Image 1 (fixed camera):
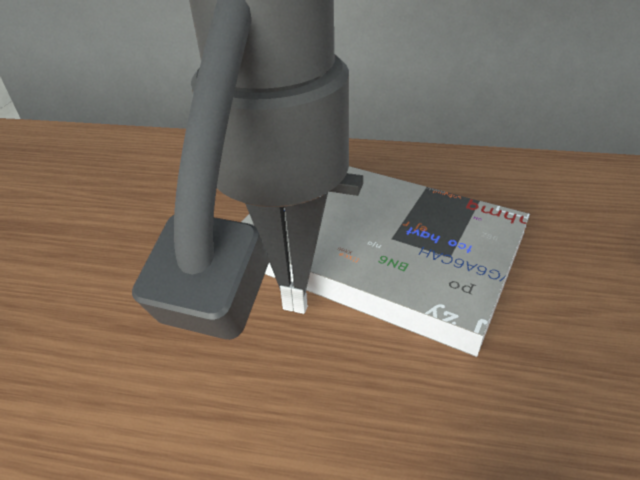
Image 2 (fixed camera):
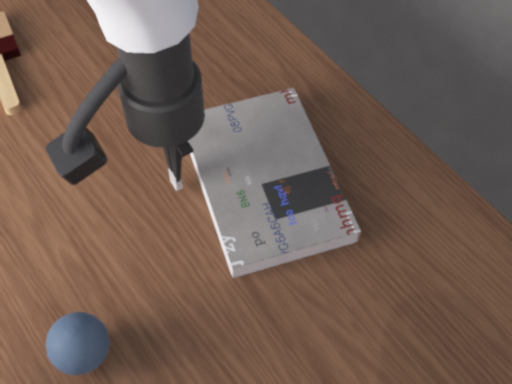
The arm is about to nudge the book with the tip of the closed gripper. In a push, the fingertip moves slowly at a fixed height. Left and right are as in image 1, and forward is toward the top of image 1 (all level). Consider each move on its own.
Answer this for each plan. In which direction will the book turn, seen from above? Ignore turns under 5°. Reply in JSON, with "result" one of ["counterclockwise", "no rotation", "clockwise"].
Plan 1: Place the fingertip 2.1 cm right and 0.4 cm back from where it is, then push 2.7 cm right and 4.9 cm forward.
{"result": "no rotation"}
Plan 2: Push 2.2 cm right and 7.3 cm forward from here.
{"result": "clockwise"}
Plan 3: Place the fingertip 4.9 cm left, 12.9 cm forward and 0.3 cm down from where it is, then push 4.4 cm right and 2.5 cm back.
{"result": "no rotation"}
